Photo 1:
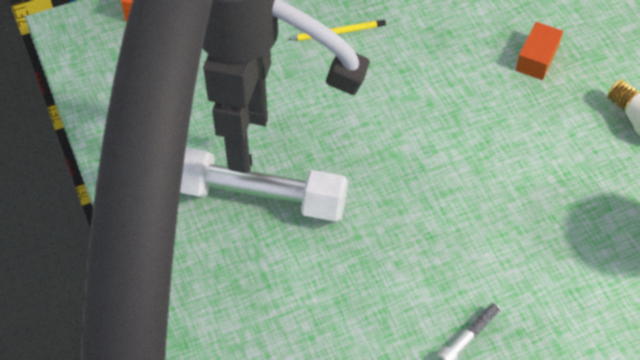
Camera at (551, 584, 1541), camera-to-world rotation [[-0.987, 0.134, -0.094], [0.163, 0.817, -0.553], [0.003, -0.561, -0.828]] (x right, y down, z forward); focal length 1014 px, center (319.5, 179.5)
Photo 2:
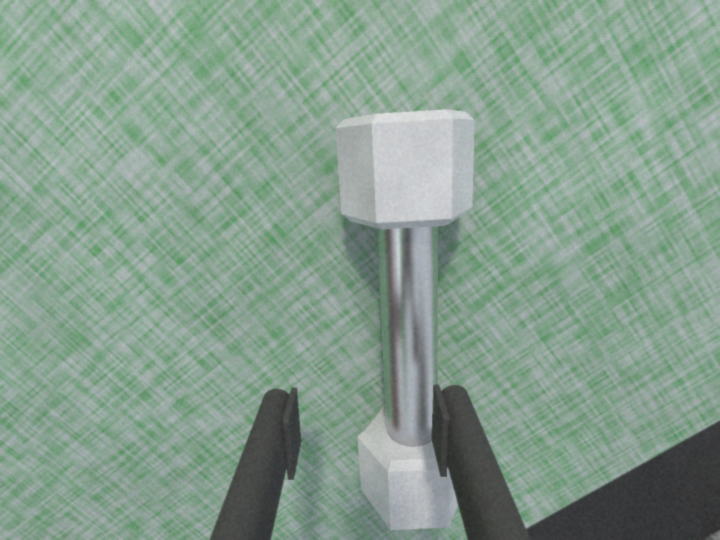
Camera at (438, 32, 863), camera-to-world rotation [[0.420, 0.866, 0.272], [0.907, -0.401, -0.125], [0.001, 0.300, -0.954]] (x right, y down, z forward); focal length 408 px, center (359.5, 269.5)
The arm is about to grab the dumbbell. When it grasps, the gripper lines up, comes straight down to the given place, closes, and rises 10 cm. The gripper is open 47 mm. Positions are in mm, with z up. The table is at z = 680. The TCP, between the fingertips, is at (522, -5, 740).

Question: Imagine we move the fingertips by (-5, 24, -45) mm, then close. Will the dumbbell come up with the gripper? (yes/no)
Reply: yes
